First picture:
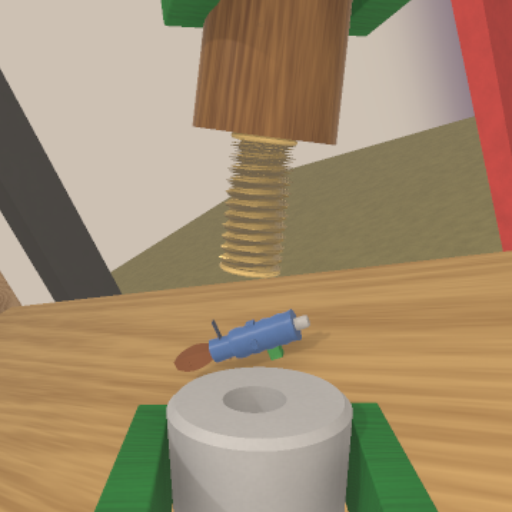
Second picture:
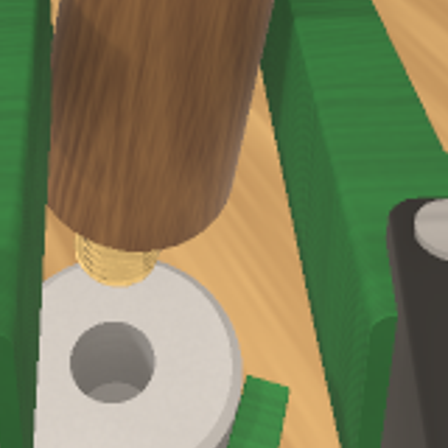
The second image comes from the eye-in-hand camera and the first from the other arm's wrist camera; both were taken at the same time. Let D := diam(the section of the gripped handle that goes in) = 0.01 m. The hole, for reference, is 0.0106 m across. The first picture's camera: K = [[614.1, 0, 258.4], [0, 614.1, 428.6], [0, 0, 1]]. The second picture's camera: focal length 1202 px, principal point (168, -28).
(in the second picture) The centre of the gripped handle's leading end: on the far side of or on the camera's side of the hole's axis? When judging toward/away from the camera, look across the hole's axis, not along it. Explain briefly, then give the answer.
The second picture: leading end at (116, 248), hole at (112, 361)
The first picture: leading end at (249, 270), hole at (254, 399)
Let g be the gap along the axis, d the offset away from the second picture's camera, and s the offset to the right in the second picture
s ≈ 1.1 mm
In the second picture it looks 12.2 mm out along the axis: 0.4 g + 0.92 d - 0.01 s = 12.2
In the first picture it looks 20.1 mm out along the axis: 0.91 g + 0.38 d + 0.17 s = 20.1
Solving: g = 20.0 mm, d = 4.6 mm
=> far side
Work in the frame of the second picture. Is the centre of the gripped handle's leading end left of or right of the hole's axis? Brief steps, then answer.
Leading end at (116, 248), hole at (112, 361)
Gap along the axis ≈ 20.0 mm
Pushed straight in, it lands at (119, 325)
Its miss has a component of 9.0 px right
Scale that way ≈ 7.97 px/mm
Offset = 9.0 / 7.97 = 1.1 mm
=> right
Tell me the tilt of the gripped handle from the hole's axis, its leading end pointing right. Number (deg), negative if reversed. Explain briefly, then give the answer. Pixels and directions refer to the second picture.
Leading end at (116, 248)
30 mm back along its center line: (146, 100)
If it were straight, that would be at (110, 96)
The difference has a component of 35.8 px right
At about 10.45 px/mm, that's 35.8 / 10.45 = 3.4 mm
Its tail end leans asin(3.4 / 30) = 7° that way, so its leading end points left
=> -7
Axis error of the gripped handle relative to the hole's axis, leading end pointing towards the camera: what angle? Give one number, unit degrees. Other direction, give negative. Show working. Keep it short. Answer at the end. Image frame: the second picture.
Leading end at (116, 248)
30 mm back along its center line: (146, 100)
If it were straight, that would be at (110, 96)
The difference has a component of 5.3 px towards the camera
At about 8.57 px/mm, that's 5.3 / 8.57 = 0.6 mm
Its tail end leans asin(0.6 / 30) = 1° that way, so its leading end points away from the camera
=> -1
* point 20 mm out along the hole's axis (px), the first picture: (254, 277)
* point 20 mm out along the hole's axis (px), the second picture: (108, 286)
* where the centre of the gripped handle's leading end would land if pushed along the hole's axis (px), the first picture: (250, 387)
